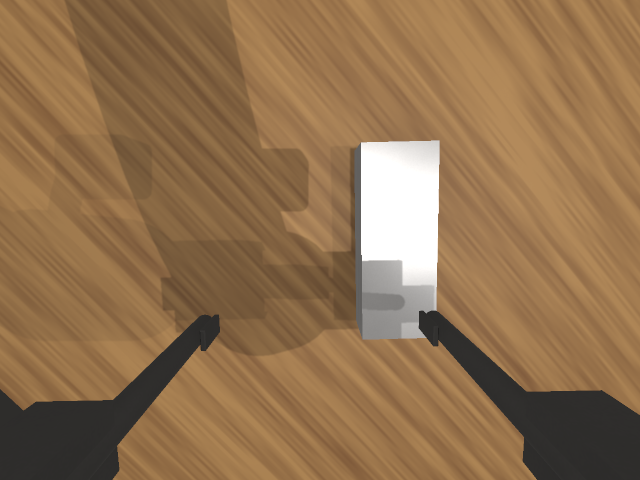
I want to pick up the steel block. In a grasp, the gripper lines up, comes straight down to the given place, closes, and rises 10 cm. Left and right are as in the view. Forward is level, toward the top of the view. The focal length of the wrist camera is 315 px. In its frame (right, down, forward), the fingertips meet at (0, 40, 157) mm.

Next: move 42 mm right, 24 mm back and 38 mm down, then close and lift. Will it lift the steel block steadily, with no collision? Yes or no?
No

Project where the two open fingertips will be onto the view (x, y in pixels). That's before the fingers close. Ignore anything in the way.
(307, 336) and (464, 333)

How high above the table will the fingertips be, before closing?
16 mm
